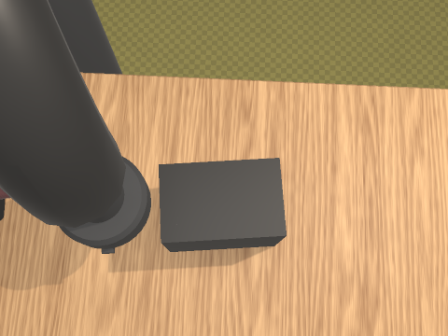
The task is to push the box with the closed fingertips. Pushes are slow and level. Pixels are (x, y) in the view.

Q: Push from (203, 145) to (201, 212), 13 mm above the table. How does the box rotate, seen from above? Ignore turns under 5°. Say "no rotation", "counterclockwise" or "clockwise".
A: counterclockwise
